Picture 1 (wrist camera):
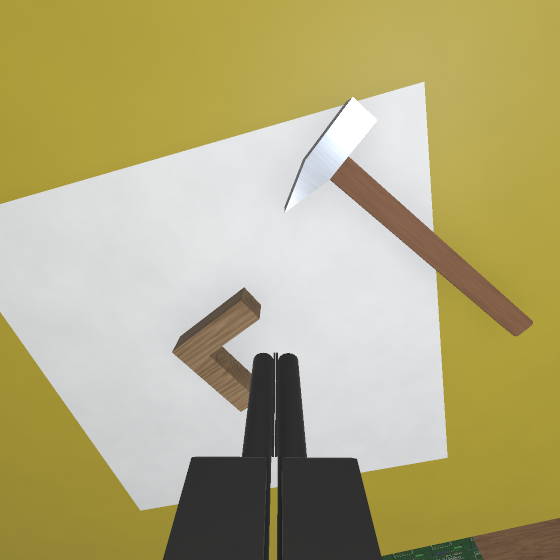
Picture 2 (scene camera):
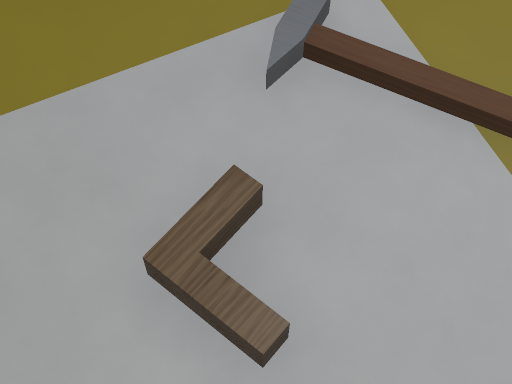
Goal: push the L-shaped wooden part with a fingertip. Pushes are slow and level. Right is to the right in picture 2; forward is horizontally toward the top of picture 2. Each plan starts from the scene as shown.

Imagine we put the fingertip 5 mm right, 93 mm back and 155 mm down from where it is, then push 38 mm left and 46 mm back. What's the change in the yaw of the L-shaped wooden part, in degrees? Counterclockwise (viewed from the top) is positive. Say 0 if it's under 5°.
-15

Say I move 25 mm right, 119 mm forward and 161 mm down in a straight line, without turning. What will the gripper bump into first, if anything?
The hammer

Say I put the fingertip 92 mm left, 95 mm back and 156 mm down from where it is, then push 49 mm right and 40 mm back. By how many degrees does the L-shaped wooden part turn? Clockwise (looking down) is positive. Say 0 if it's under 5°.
-35

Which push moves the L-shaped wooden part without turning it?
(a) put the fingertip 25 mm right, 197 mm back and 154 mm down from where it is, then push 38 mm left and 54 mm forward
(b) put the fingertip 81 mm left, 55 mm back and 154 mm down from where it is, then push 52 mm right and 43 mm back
(a)

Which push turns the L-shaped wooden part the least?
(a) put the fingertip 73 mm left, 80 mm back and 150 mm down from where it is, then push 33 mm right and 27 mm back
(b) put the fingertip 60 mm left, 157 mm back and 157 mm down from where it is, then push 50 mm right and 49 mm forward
(a)
